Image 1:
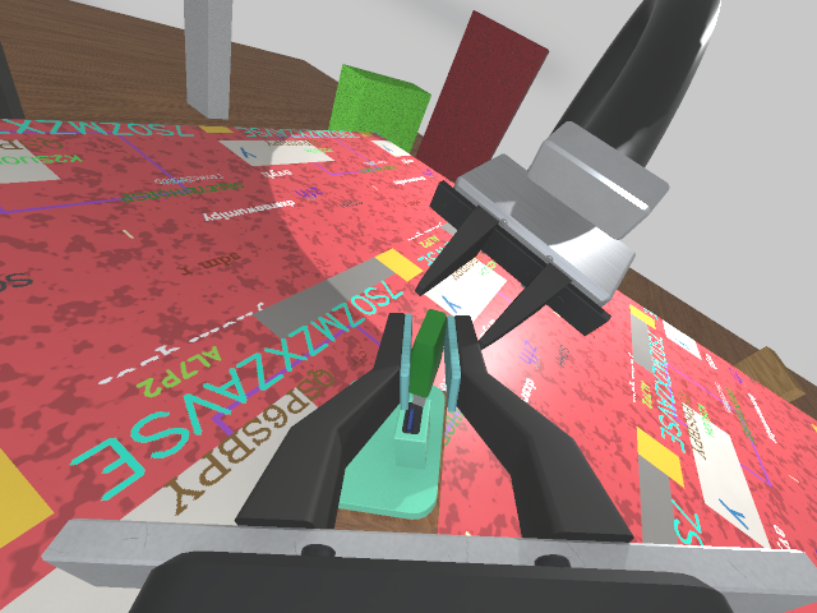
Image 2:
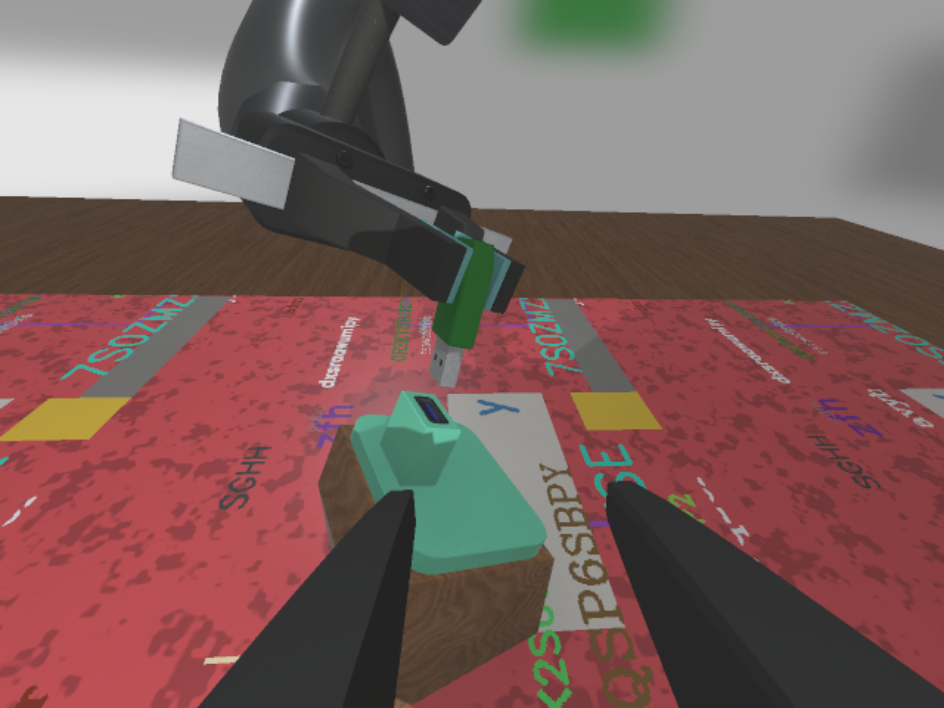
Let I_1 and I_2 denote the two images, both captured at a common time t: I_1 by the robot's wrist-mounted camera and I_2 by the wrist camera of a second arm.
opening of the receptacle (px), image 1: (412, 417)
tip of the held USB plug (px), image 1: (422, 391)
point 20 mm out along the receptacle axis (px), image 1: (412, 384)
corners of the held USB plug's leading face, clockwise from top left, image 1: (422, 377), (433, 380), (423, 407), (412, 403)
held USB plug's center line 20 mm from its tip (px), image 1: (426, 362)
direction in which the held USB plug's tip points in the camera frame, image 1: [-0.04, 0.66, 0.75]
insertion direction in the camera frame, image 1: [0.01, 0.79, 0.62]
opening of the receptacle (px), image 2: (431, 409)
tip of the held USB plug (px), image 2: (441, 379)
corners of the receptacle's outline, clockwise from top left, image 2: (416, 397), (429, 399), (446, 422), (432, 421)
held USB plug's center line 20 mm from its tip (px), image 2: (458, 311)
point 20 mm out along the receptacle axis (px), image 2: (456, 352)
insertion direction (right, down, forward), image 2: [-0.40, 0.87, 0.30]
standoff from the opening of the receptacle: 12.2 mm
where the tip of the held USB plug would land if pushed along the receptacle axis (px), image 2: (425, 415)
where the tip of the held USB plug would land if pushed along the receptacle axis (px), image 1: (422, 411)
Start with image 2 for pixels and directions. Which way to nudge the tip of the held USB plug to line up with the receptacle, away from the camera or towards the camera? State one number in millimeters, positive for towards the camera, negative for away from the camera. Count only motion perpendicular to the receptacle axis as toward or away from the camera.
-5.0
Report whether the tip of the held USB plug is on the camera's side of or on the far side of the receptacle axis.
camera's side
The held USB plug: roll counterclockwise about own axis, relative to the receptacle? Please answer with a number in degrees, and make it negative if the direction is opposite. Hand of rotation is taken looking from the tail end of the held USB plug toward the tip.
-11.0
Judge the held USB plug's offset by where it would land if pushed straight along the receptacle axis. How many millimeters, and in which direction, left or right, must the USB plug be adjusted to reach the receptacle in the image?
0.8 mm, right
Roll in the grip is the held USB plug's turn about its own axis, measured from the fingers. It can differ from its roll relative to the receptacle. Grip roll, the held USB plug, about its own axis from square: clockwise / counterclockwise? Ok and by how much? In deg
17.3 deg clockwise
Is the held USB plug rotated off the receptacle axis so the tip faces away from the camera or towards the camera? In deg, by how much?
5.2 deg towards
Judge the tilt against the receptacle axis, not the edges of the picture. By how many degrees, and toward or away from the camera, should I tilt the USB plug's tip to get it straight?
5.2 degrees, away from the camera.
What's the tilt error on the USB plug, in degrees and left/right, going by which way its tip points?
9.5° right
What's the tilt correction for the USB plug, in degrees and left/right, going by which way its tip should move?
9.5° left
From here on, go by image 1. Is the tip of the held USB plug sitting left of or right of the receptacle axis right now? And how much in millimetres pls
4.0 mm right
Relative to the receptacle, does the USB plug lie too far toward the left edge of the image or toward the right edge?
It lies too far toward the right edge.
